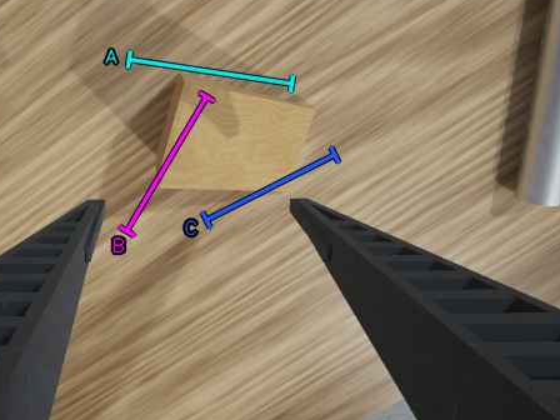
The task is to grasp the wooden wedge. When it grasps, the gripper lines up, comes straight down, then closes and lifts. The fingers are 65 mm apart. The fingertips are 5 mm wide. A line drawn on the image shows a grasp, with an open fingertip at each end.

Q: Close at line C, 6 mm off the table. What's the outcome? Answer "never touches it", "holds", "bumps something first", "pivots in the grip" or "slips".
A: slips
